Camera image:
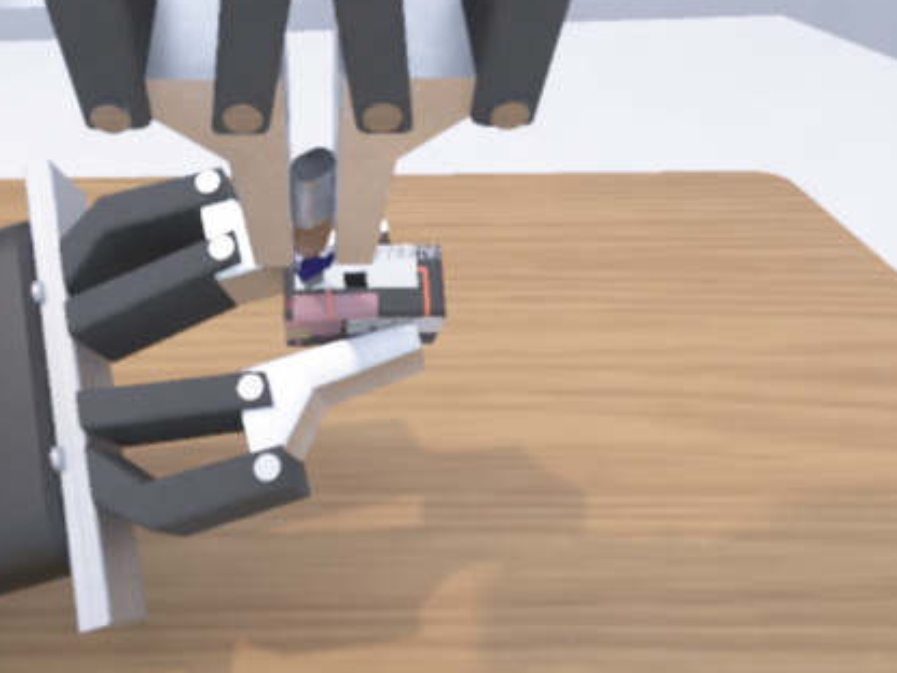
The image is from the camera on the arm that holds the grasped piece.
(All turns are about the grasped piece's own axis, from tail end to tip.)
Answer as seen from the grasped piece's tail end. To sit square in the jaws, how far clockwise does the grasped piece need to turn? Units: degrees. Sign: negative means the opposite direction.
28

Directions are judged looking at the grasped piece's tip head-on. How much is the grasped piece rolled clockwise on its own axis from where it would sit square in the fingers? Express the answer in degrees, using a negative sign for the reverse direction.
28

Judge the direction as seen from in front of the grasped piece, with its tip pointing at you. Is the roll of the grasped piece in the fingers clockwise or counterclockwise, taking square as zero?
clockwise
